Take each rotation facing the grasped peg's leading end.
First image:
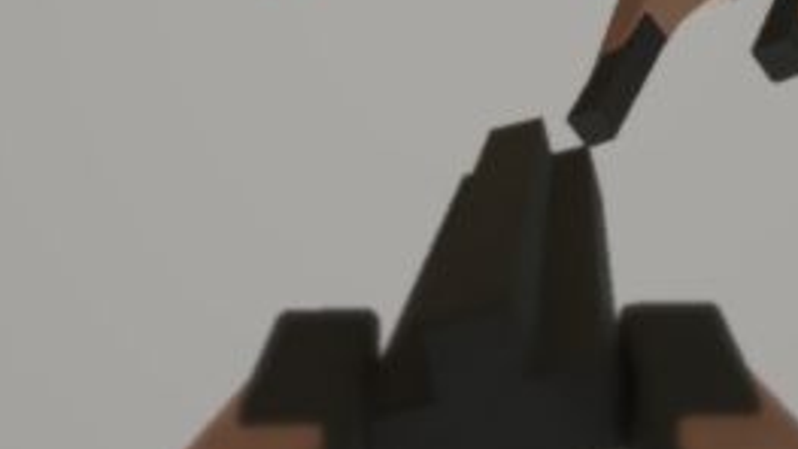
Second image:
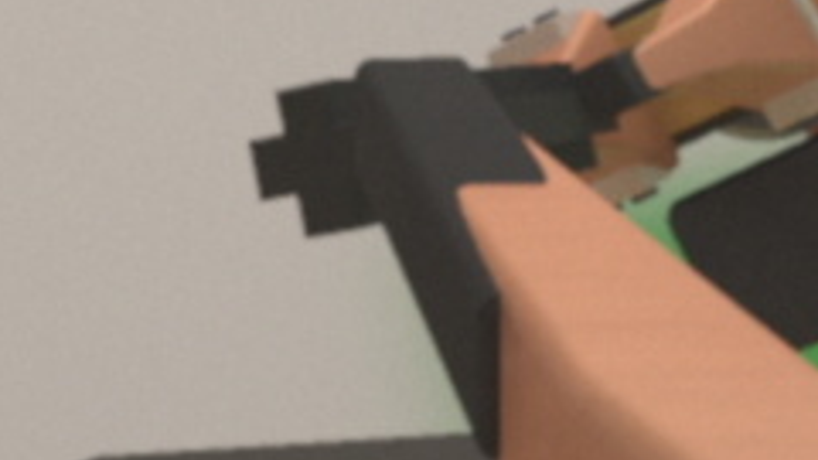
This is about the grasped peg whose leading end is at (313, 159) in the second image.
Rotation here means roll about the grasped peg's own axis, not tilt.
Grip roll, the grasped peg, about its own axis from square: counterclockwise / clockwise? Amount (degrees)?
clockwise, 14°
